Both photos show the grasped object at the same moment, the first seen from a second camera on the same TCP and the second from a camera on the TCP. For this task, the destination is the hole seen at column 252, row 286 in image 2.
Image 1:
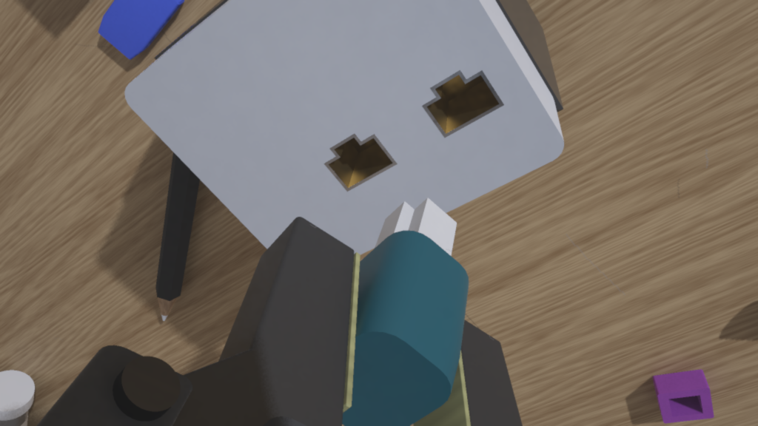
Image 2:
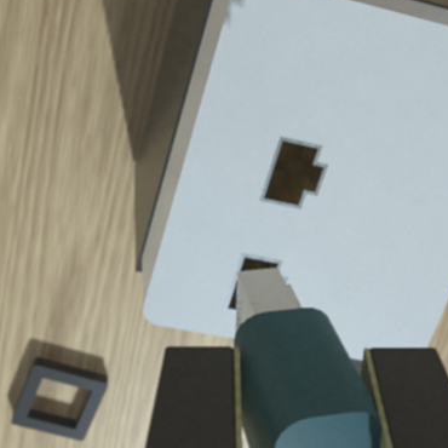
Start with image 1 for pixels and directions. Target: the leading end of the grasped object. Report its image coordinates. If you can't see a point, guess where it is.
(419, 229)
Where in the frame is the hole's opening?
(462, 105)
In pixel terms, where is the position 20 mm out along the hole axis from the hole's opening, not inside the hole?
(460, 158)
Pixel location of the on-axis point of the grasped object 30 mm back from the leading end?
(385, 351)
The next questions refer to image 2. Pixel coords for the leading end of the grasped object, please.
(256, 299)
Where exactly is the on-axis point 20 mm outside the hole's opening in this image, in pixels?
(268, 349)
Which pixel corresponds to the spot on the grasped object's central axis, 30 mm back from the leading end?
(311, 431)
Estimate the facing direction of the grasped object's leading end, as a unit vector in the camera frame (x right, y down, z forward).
[-0.21, -0.42, 0.88]
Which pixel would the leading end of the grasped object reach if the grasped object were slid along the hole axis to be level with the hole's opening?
(238, 227)
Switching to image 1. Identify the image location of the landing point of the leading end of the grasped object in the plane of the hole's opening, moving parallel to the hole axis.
(428, 158)
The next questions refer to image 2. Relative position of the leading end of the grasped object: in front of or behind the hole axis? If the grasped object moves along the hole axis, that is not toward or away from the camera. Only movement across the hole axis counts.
in front
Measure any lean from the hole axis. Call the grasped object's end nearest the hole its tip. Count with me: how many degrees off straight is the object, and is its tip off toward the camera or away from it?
2 degrees, toward the camera.
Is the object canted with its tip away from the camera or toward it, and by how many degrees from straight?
Tip toward the camera, 2°
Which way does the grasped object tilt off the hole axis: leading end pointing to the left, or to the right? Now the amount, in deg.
left, 6°
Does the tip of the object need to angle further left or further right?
Further right
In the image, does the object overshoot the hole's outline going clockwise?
No.
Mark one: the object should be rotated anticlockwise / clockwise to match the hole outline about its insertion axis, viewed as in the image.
clockwise
